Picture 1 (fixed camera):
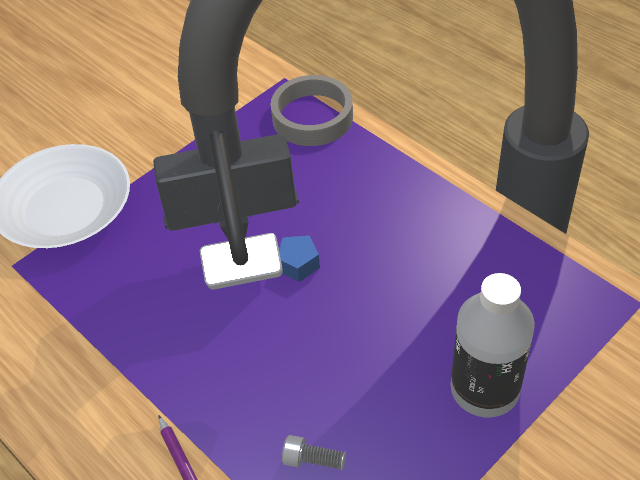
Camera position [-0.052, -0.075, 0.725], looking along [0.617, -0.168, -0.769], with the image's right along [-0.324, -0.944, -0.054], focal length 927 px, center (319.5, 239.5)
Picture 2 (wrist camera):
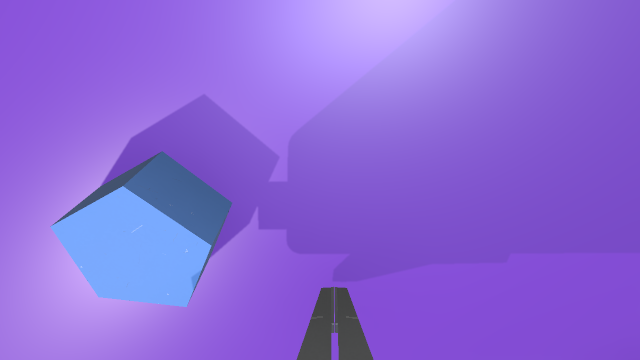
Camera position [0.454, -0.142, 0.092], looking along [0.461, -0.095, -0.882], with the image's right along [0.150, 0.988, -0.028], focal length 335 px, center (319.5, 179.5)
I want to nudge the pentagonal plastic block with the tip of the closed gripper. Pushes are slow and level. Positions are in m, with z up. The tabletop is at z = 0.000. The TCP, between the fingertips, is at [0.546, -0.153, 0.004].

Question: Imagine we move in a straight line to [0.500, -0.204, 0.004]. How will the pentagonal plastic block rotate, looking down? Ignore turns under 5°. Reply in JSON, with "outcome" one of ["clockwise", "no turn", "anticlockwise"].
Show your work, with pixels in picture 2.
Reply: The push goes from [334, 291] to [151, 200].
In picture 2, it goes mostly left.
The center of mass is at [153, 232]. Projected to the push's height, it's at [162, 220].
The push's line passes above the center of mass.
Pushing left, above the center of mass, turns it counterclockwise.
Answer: {"outcome": "anticlockwise"}
